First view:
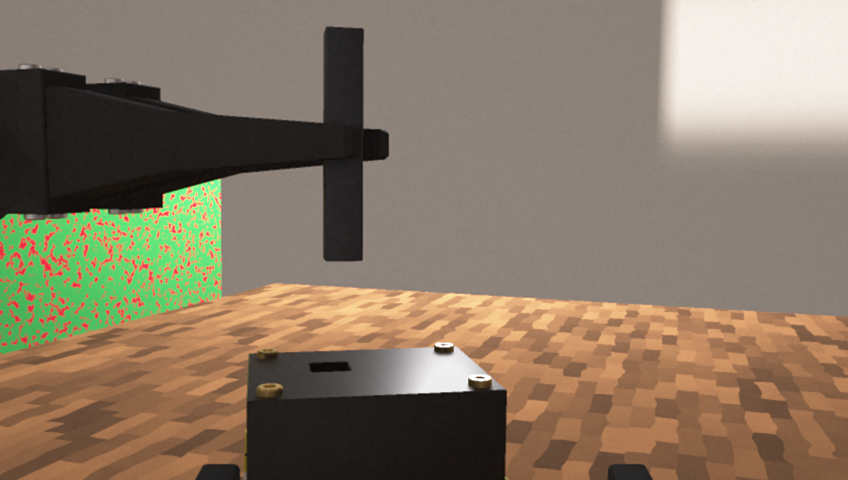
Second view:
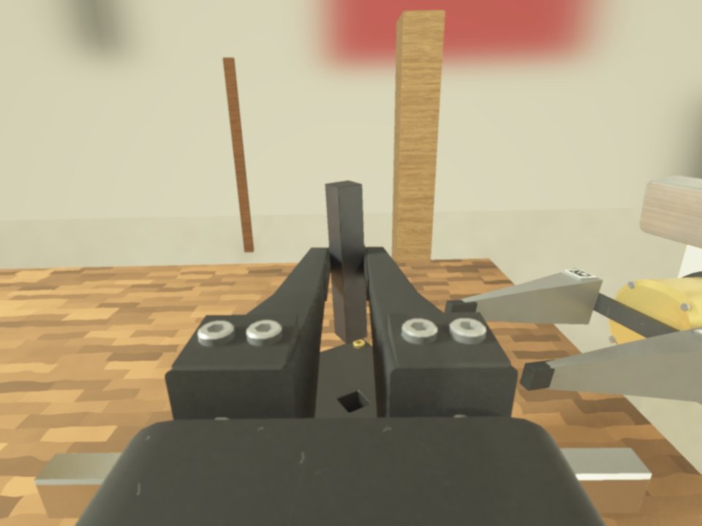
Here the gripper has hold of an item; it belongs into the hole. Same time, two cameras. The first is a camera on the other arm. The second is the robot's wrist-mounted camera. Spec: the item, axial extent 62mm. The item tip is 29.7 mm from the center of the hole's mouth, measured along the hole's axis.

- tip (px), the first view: x=342, y=260
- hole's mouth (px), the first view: x=329, y=366
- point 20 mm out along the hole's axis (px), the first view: x=330, y=294
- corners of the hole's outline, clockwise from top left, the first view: x=309, y=363, x=346, y=361, x=351, y=370, x=311, y=372
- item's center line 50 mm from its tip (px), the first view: x=343, y=74
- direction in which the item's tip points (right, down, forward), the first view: [-0.01, 1.00, 0.05]
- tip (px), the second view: x=350, y=335
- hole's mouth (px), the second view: x=353, y=400
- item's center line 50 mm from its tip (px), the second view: x=344, y=215
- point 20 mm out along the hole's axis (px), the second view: x=352, y=360
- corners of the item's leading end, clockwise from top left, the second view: x=334, y=333, x=355, y=326, x=368, y=337, x=346, y=344
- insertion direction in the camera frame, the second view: [0.01, 0.94, 0.35]
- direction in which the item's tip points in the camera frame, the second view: [0.04, 0.93, 0.37]
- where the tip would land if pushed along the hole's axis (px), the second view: x=351, y=395
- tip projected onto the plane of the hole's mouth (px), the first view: x=342, y=367

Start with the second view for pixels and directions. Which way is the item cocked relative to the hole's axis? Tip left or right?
right

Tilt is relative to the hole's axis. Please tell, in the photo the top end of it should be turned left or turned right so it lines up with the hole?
right

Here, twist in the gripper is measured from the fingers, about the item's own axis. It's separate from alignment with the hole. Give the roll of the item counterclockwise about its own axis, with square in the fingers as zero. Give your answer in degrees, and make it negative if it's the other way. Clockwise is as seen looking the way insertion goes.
30

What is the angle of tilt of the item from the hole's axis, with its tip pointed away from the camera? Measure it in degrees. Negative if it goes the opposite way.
1

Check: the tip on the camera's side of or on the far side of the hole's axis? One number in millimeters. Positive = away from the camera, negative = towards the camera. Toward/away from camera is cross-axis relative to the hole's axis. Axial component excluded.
3.4
